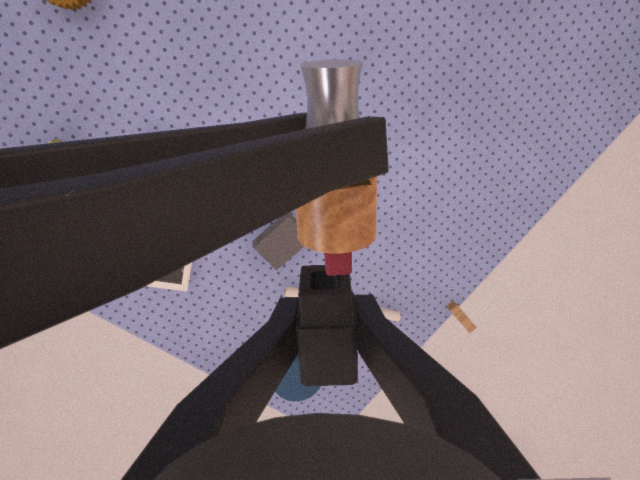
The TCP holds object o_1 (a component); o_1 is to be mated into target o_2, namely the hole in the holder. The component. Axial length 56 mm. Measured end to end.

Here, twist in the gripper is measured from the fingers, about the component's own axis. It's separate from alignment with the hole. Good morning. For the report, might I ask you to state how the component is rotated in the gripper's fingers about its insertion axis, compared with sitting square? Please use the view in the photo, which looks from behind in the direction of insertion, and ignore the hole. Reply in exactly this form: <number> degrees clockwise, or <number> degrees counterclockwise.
30 degrees clockwise
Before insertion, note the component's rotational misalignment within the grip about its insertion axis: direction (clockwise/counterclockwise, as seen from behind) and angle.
Clockwise, 30°
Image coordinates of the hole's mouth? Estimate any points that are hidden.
(324, 278)
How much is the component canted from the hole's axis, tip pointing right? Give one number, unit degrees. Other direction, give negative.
0
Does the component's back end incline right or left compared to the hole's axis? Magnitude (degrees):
0°
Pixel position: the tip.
(338, 266)
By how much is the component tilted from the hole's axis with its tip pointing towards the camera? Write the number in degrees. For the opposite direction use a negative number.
0
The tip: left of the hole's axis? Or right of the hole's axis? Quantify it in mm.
right, 4.1 mm
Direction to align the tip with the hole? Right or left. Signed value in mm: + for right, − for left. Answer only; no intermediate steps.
-4.1
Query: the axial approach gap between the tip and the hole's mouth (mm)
8.2 mm
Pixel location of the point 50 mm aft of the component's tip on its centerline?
(332, 89)
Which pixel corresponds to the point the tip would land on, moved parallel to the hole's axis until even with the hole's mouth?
(338, 290)
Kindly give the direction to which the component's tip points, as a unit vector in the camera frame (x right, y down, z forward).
[0.04, 0.90, 0.42]
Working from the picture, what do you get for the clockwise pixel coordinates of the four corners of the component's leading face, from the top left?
(324, 259), (348, 258), (351, 274), (326, 275)
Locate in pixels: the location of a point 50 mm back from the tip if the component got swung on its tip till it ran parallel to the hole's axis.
(332, 89)
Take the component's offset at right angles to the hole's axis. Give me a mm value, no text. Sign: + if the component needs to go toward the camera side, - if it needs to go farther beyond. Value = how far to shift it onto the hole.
-7.5
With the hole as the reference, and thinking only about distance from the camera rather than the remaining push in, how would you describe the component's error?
Closer to the camera than the target
